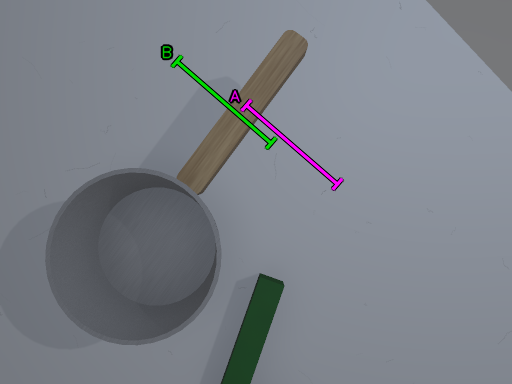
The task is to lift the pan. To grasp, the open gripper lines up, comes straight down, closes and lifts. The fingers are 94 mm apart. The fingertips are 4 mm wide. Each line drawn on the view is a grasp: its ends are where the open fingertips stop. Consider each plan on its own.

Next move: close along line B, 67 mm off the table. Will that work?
No.

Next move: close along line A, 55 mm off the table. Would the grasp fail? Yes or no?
Yes
